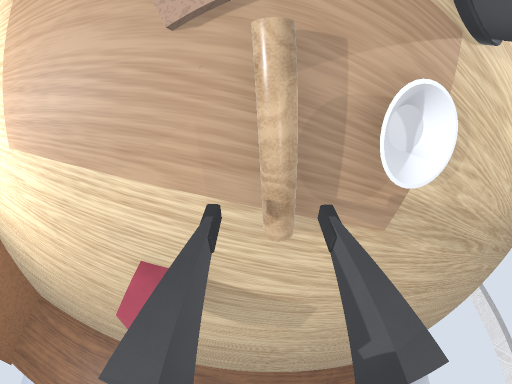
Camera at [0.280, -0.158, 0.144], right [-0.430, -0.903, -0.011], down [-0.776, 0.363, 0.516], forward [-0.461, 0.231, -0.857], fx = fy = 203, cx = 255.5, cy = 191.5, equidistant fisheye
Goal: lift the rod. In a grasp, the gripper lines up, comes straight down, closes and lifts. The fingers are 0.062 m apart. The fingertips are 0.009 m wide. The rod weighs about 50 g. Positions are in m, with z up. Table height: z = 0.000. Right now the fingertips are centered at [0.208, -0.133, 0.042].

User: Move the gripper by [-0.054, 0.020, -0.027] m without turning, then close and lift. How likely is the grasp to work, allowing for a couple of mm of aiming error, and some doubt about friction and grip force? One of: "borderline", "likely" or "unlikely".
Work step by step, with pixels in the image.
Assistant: Open fingertips: [237, 244] and [305, 244]
Their height above the table: 0.015 m
Way in: clear.
Between the pads: nothing. They close 0.010 m to the side of it.
Answer: unlikely

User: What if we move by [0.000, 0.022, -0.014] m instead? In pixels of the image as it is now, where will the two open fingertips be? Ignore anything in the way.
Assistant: [198, 210] and [284, 211]

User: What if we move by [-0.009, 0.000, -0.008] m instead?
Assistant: [229, 214] and [319, 215]

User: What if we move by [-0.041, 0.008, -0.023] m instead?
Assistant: [242, 235] and [315, 234]

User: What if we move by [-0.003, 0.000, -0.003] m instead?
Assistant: [224, 213] and [318, 213]

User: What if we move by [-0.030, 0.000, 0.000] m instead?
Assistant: [243, 242] and [328, 241]

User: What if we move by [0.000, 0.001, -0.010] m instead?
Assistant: [222, 203] and [314, 203]

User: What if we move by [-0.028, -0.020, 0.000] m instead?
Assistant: [268, 231] and [353, 229]
